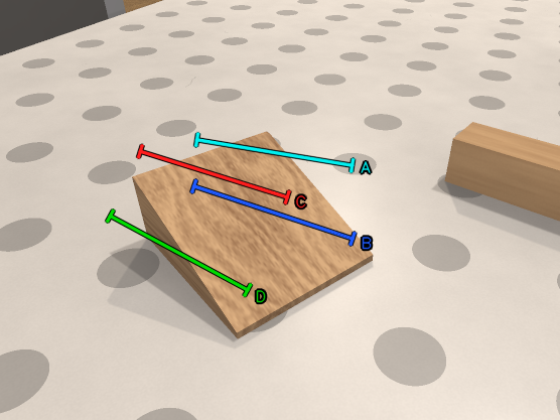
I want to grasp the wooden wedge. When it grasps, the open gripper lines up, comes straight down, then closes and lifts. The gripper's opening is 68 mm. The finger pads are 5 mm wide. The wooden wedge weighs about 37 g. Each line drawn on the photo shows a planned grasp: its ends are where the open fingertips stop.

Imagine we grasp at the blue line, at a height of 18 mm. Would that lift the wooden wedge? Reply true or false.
false
